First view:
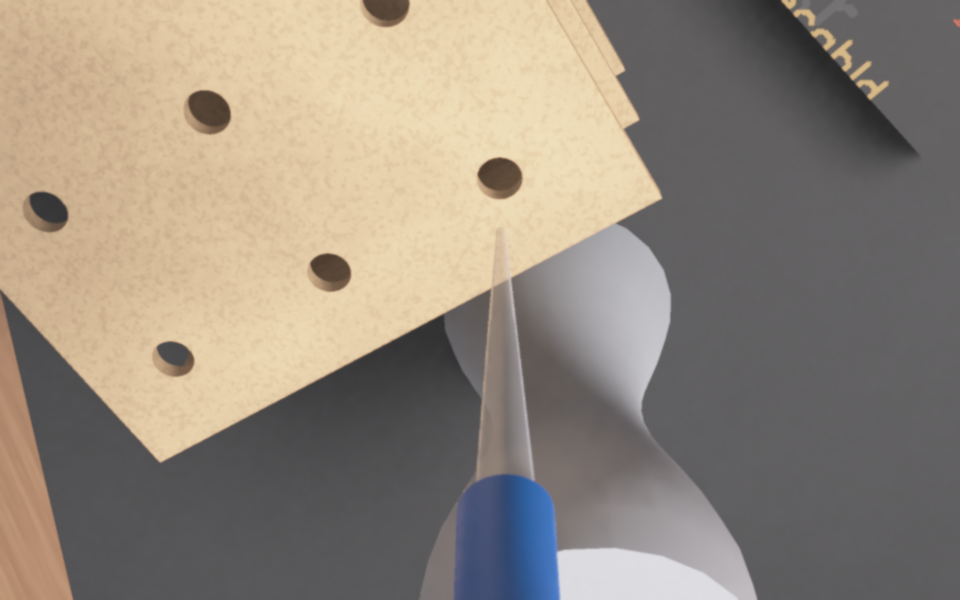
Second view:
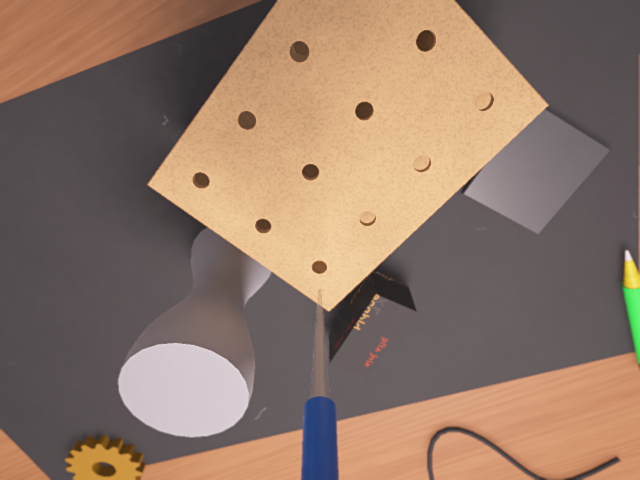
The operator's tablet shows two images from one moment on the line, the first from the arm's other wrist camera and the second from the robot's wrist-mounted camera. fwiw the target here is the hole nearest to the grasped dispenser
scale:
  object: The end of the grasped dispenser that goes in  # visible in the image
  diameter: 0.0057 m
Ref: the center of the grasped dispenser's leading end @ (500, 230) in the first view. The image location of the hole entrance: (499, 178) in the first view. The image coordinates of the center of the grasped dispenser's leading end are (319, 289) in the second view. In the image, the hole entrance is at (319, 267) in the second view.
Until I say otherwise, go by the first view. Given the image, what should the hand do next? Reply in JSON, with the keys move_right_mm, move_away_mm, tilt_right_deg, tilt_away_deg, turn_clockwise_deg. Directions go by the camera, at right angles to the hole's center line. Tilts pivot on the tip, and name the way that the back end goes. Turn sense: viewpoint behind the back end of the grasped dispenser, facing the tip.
{"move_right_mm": 0.0, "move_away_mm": 0.2, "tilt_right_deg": 0, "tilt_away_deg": 0, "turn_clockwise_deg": 0}
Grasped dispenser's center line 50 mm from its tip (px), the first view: (504, 472)
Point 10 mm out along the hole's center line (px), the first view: (500, 209)
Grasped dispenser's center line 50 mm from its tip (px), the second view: (319, 391)
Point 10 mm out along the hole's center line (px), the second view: (319, 280)
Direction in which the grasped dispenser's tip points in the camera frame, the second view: [0.00, -0.46, 0.89]
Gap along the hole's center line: 16.7 mm
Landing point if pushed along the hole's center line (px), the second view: (319, 267)
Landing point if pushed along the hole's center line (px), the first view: (499, 177)
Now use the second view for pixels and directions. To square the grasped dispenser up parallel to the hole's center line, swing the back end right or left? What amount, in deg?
Left, 0.1 degrees
